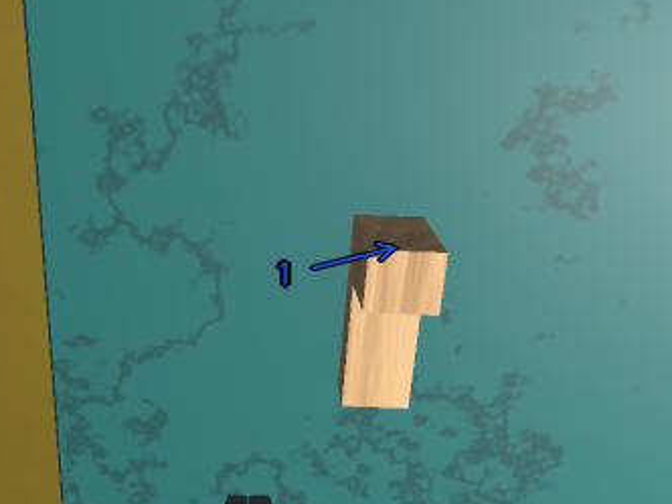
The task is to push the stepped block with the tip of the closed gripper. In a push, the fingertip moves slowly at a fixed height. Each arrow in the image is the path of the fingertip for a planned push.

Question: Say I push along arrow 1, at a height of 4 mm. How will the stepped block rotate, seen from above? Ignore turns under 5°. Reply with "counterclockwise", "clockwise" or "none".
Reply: clockwise
